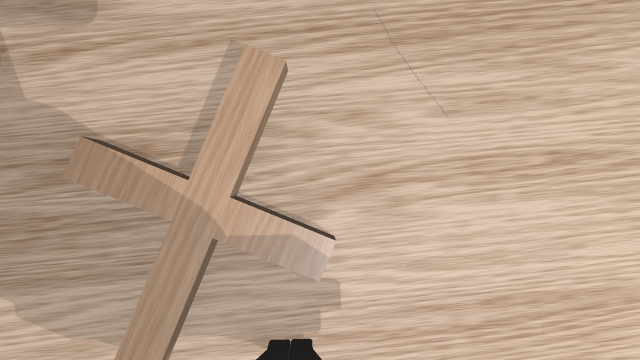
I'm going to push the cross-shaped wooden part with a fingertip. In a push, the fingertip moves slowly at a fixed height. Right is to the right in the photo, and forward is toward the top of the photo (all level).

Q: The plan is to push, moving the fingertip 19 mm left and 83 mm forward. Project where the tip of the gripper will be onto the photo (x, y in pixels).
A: [245, 149]

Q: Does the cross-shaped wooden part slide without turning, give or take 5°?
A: No
